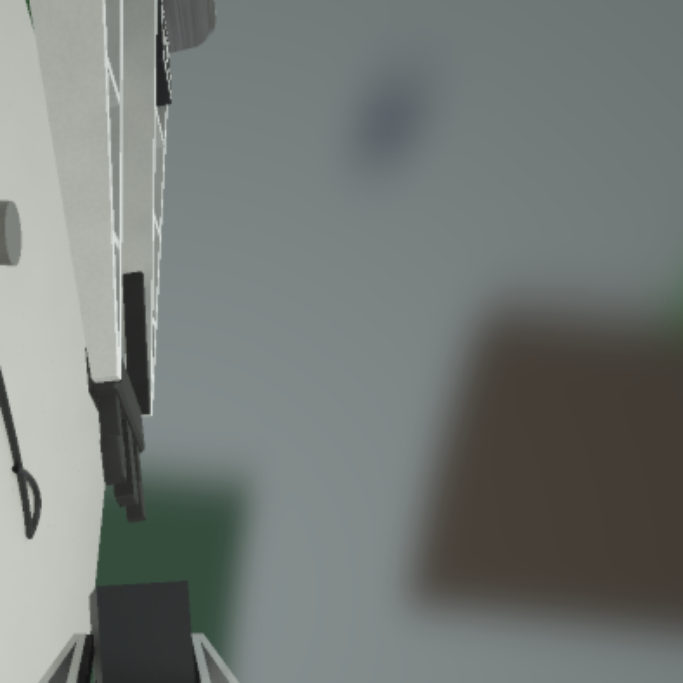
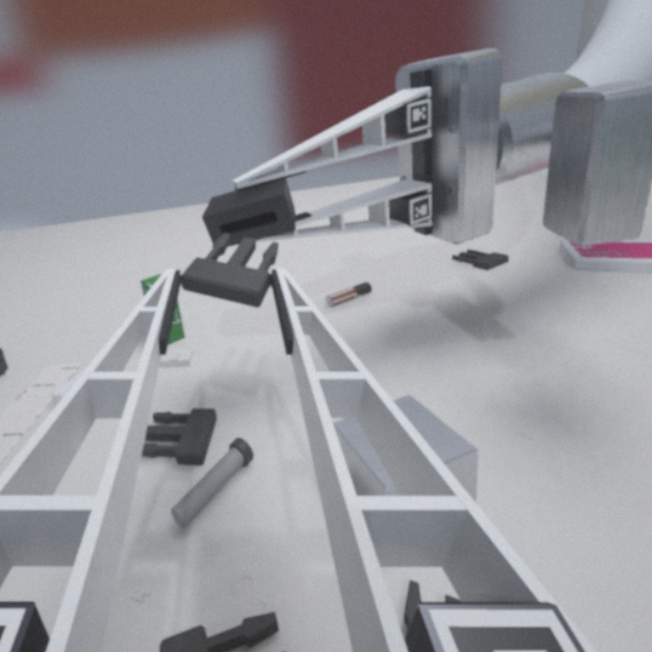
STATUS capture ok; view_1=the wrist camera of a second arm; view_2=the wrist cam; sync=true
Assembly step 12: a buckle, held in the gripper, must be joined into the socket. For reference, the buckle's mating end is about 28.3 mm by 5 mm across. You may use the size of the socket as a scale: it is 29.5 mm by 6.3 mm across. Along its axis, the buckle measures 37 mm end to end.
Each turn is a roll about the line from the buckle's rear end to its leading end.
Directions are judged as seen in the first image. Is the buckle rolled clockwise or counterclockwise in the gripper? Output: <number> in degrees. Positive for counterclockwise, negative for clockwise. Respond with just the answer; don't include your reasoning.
-2

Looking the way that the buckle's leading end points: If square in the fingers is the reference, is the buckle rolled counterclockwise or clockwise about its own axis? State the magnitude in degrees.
2 deg counterclockwise
